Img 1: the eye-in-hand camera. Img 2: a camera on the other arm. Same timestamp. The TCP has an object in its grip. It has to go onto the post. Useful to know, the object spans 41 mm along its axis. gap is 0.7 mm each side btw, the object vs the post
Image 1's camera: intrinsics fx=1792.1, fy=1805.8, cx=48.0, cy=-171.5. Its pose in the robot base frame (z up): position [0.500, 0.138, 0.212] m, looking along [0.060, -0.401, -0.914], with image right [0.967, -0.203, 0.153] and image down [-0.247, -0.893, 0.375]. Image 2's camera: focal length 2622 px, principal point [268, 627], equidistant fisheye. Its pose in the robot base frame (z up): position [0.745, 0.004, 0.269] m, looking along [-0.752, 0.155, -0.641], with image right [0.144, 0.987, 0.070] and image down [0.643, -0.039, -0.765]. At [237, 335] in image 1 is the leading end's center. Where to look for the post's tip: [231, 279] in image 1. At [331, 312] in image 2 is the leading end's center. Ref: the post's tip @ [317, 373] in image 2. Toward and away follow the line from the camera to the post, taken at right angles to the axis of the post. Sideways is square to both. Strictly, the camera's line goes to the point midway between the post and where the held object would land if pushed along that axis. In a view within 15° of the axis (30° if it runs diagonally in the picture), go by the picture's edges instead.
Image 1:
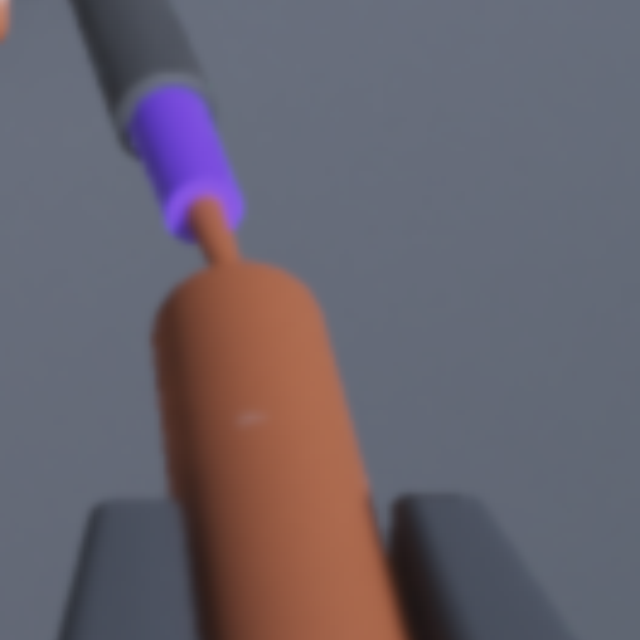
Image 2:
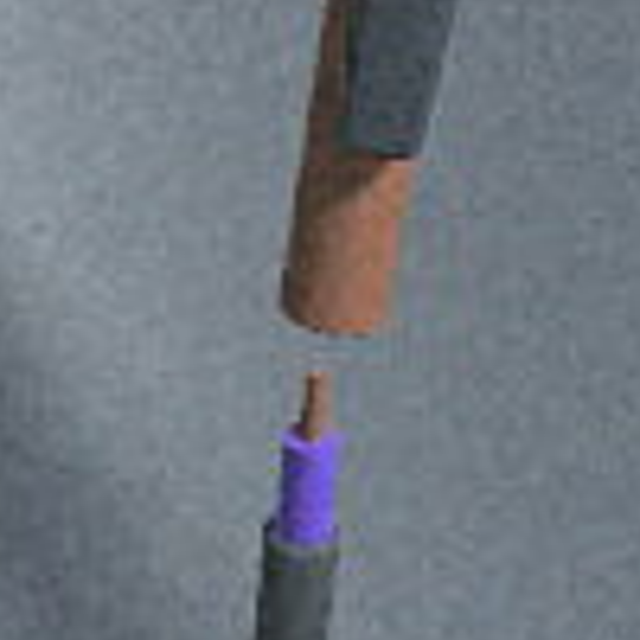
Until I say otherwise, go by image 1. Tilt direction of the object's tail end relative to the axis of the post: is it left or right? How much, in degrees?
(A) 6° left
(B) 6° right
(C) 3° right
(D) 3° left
A

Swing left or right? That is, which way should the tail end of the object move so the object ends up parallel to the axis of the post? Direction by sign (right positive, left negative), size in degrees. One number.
6

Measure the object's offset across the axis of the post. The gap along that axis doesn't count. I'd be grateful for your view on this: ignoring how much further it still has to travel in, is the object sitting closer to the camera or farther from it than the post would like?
closer

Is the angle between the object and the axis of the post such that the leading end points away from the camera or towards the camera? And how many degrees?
away, 6°

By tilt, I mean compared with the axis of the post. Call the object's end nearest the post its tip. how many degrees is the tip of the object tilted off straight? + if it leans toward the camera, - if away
-6°
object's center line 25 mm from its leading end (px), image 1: [288, 603]
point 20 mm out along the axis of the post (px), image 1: [311, 475]
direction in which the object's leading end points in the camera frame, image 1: [-0.01, -0.32, 0.95]
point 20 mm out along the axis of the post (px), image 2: [333, 217]
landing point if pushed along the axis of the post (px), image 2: [325, 366]
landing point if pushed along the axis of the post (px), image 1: [212, 272]
